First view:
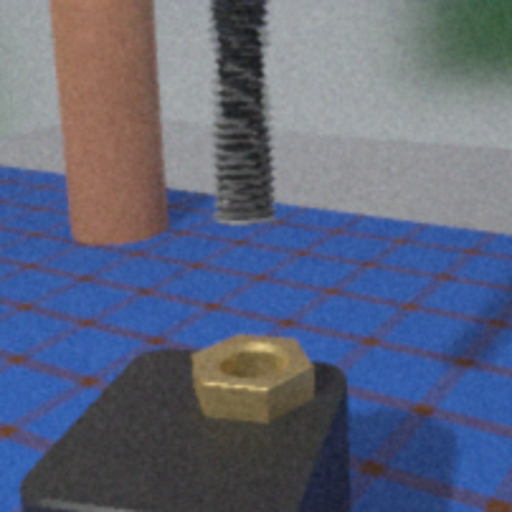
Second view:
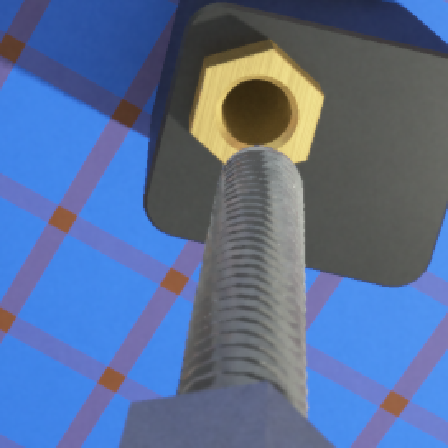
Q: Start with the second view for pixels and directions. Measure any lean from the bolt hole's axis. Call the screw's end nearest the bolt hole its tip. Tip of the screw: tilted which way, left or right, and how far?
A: 7° to the right
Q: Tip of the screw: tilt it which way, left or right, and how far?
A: 7° to the left
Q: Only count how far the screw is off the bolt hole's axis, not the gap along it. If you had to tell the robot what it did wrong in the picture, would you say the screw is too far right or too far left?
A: I'd say it's too far left.
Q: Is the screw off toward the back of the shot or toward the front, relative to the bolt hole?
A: Toward the front
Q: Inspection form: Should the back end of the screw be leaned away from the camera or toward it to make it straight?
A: The back end should be leaned 2° away from the camera.
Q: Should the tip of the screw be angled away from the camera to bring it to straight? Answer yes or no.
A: no
